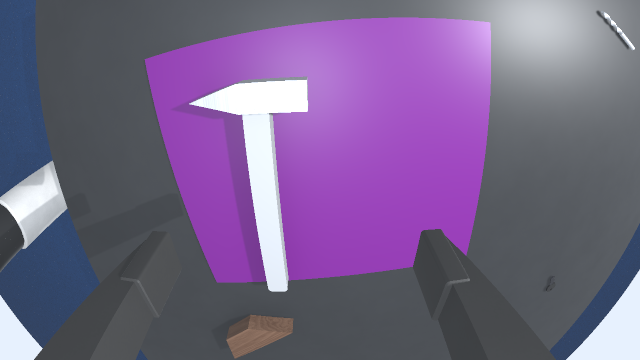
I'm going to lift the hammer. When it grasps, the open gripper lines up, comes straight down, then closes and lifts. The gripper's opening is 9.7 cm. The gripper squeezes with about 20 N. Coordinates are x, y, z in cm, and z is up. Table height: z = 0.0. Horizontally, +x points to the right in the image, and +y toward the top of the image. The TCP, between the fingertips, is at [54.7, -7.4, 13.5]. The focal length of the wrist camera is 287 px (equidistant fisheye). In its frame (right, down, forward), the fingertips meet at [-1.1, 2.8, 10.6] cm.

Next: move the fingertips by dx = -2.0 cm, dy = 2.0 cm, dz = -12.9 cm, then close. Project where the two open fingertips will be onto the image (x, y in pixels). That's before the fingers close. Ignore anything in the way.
[216, 121] and [340, 117]

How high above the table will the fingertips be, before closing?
0.6 cm

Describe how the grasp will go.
It's held firmly, and lifts cleanly.

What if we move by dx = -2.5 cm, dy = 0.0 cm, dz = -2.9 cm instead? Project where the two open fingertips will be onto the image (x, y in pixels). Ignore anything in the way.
[156, 211] and [347, 212]

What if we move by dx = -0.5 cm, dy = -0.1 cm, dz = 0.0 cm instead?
[167, 252] and [404, 253]
